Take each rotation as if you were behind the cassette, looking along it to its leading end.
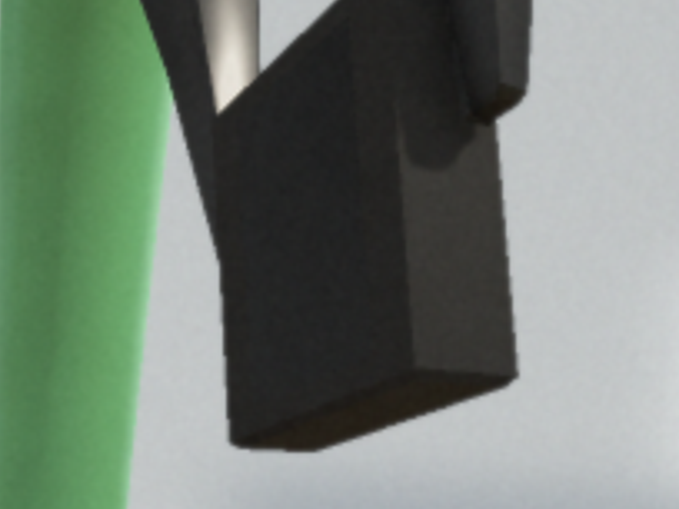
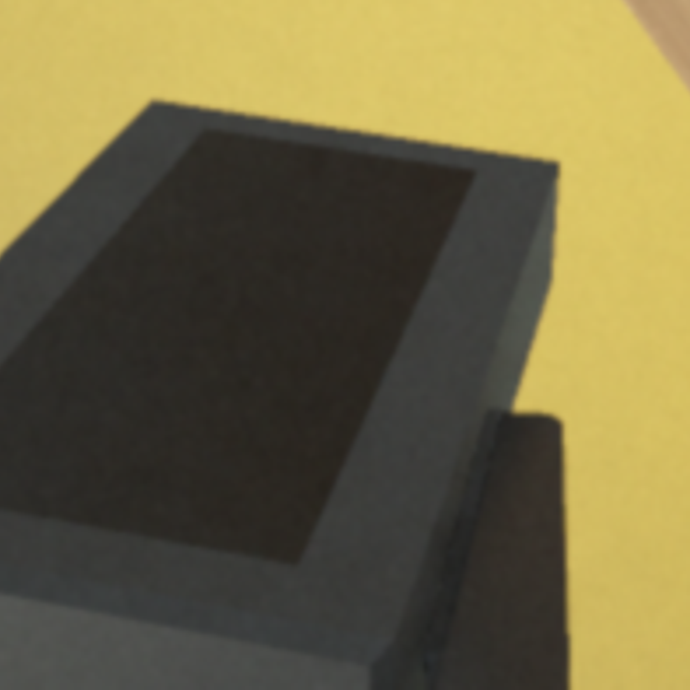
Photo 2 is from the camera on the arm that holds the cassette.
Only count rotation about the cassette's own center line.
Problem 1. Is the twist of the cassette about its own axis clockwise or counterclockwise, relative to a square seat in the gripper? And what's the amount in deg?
Clockwise, 5°
